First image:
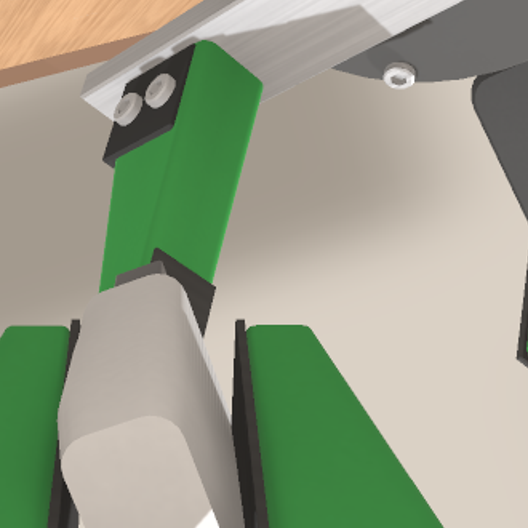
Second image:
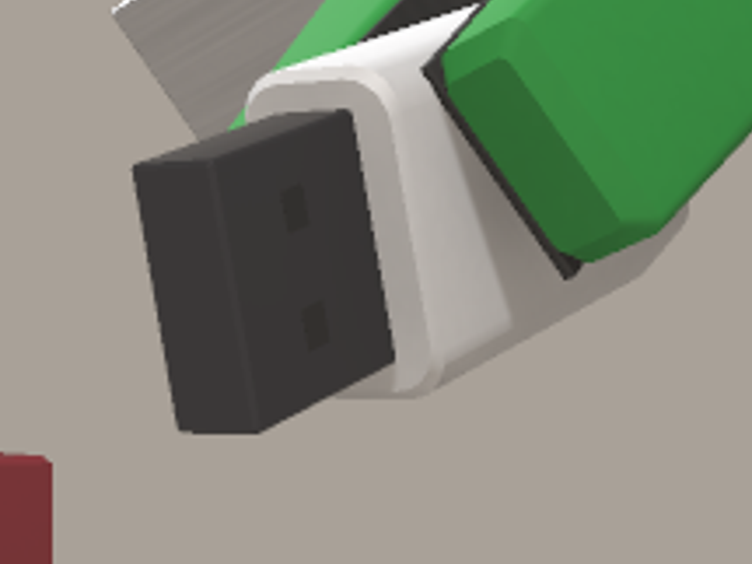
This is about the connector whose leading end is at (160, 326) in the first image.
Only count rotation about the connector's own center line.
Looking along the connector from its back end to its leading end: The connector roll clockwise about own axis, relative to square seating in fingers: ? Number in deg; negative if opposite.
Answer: -20
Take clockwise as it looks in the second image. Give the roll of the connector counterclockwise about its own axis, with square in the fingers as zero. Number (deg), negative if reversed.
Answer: -20
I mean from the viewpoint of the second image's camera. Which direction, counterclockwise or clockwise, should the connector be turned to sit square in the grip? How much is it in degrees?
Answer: 20° counterclockwise
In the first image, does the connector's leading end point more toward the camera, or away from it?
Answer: away
